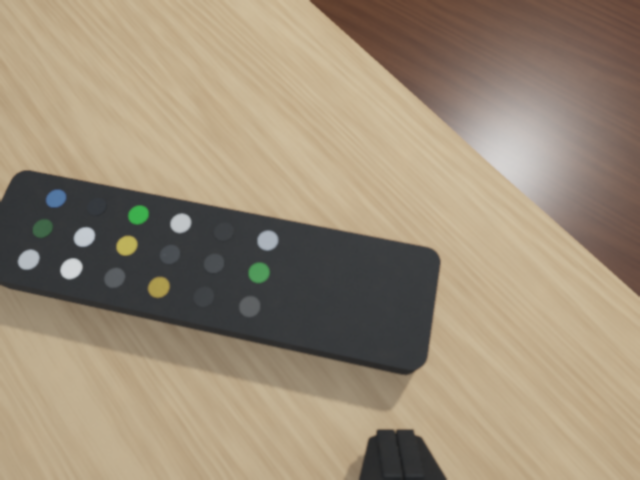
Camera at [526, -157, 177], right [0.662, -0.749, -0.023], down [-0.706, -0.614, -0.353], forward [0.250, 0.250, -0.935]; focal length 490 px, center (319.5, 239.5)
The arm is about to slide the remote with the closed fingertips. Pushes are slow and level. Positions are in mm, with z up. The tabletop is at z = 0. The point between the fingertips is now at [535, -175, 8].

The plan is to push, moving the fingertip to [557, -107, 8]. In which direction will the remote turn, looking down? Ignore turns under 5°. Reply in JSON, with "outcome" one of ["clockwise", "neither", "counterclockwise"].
{"outcome": "counterclockwise"}

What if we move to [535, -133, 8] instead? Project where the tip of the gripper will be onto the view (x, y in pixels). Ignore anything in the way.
[296, 352]

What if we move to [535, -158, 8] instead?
[354, 404]
